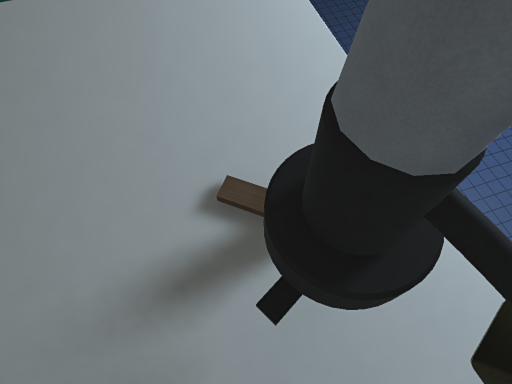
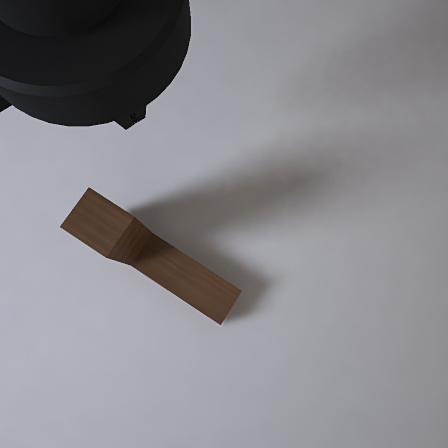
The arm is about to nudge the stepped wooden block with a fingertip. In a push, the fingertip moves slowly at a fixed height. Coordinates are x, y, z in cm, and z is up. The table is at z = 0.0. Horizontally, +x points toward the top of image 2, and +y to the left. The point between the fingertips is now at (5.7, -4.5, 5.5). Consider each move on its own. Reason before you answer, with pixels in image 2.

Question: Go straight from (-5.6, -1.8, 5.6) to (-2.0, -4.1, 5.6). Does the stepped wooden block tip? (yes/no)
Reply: Center of mass: (135, 245)
Path: (70, 313) to (116, 246)
The push is 5.6 cm up, and the edge of the base is 1.3 cm past the center of mass.
Tipping takes table friction over about 0.2, and most tables have more.
Answer: yes

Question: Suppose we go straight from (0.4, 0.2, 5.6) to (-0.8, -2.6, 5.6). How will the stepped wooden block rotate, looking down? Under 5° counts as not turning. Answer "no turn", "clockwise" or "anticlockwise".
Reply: Center of mass: (135, 245)
Path: (42, 203) to (90, 224)
The line of the push goes through the center of mass.
That leaves almost no lever to turn it.
Answer: no turn

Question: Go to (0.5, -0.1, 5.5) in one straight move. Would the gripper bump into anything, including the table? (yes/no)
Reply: Path of the gripper's tip: (130, 117) to (48, 202)
Height above the table: 5.5 cm to 5.5 cm
Nothing is in the way.
Answer: no
